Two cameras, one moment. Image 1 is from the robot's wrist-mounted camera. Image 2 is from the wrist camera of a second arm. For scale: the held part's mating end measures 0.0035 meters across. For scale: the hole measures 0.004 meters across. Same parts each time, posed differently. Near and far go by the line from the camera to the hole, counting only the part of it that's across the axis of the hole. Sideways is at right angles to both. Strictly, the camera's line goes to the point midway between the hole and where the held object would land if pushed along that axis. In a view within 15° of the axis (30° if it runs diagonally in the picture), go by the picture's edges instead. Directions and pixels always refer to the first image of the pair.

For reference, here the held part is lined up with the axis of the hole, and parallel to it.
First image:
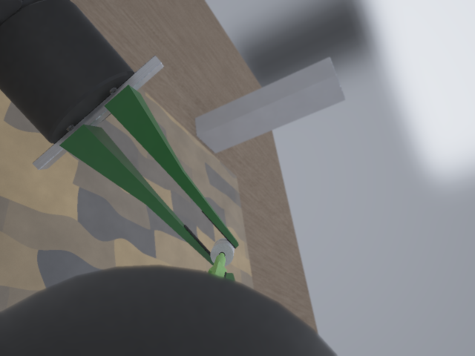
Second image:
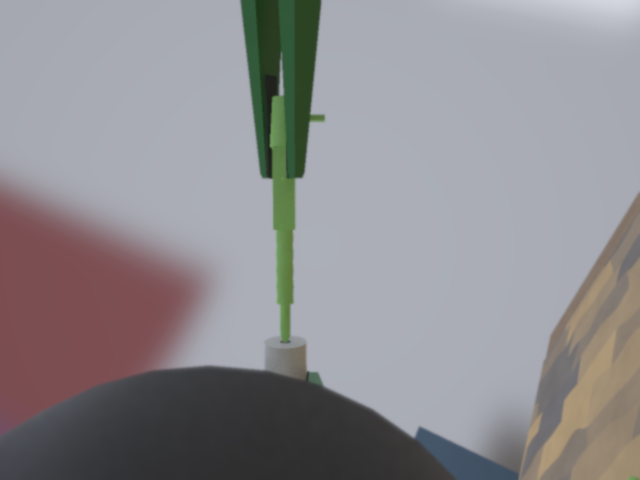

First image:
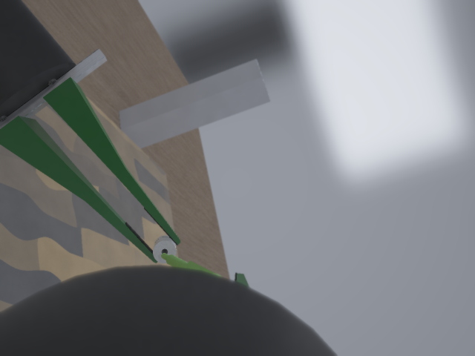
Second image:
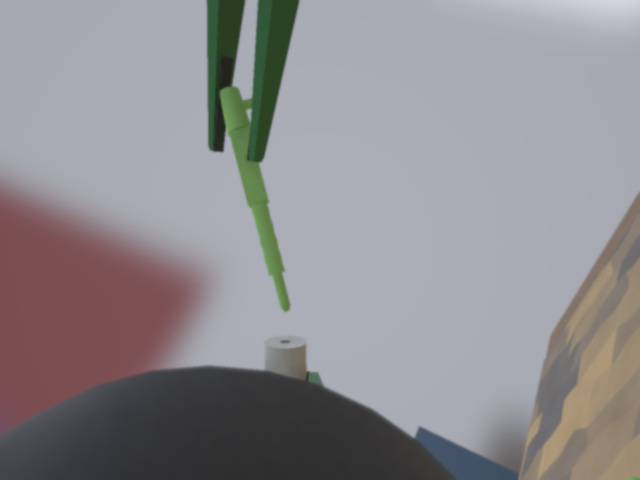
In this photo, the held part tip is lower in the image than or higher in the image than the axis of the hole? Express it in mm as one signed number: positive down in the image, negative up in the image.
0
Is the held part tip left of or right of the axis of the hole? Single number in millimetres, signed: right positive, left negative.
-1
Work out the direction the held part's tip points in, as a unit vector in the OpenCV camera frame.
[-0.52, -0.03, 0.85]

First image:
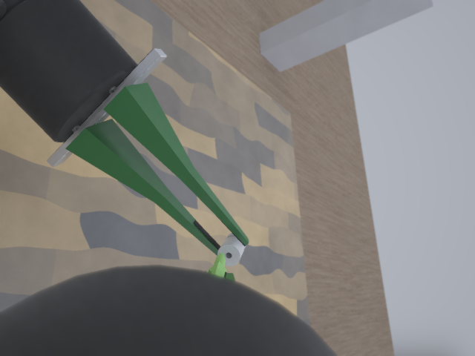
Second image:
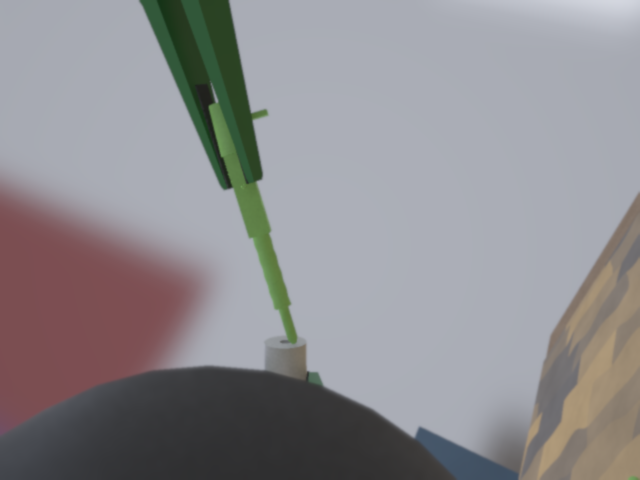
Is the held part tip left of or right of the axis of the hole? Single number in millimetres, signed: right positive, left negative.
-4
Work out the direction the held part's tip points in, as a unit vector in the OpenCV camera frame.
[0.02, -0.01, 1.00]
